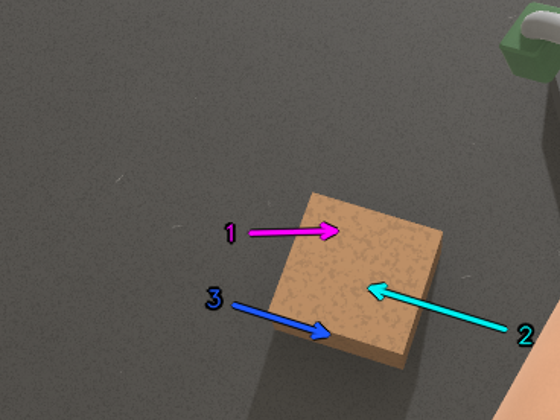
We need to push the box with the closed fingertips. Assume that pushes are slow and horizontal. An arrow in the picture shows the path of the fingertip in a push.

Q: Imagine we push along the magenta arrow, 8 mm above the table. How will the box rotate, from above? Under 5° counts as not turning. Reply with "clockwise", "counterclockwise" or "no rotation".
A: clockwise
